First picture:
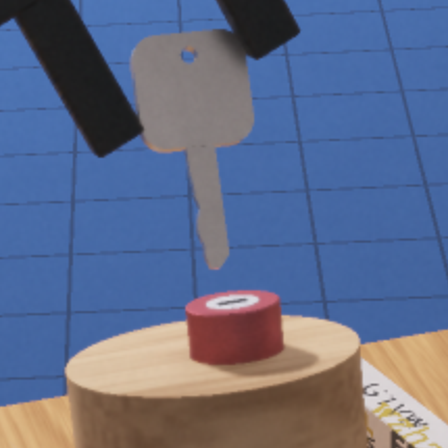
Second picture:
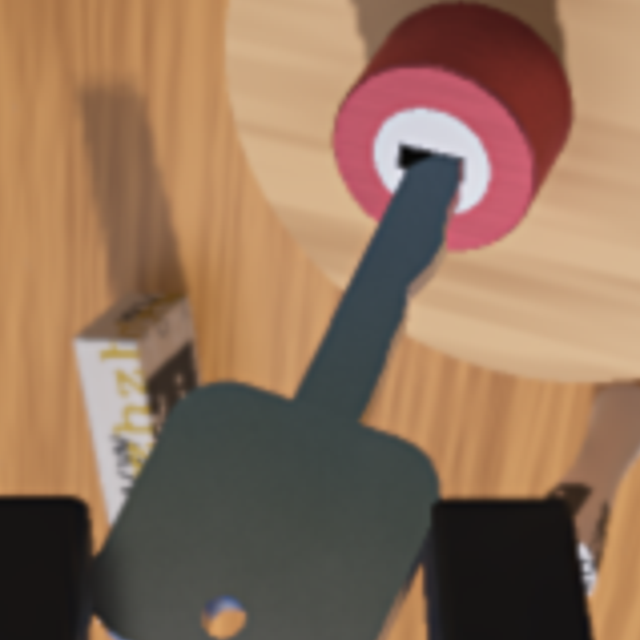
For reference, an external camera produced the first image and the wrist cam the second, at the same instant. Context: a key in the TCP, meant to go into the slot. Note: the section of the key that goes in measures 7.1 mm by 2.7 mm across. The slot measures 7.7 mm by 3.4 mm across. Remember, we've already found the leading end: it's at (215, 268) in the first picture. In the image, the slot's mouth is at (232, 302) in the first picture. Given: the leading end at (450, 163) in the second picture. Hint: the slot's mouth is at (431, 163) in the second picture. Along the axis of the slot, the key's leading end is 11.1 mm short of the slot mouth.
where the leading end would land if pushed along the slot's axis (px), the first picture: (220, 313)
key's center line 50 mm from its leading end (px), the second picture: (235, 605)
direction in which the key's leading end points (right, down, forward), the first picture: [0.13, 0.99, -0.02]
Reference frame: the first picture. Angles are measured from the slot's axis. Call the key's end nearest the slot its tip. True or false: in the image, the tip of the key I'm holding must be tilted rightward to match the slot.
False
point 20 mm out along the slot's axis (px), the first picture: (225, 222)
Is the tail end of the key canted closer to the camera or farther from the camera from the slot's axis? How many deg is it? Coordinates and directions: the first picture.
farther, 21°
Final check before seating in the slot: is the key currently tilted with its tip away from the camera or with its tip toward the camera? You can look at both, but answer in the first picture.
It is tilted with its tip 21° toward the camera.
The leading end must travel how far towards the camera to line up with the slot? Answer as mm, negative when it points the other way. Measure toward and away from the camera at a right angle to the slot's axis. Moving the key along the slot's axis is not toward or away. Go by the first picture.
-9.9
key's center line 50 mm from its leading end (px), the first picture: (188, 64)
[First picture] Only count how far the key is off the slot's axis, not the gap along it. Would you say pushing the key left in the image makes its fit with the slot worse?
Yes
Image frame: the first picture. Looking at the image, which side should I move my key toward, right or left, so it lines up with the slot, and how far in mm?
Right, 3.3 mm
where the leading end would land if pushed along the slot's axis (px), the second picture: (487, 103)
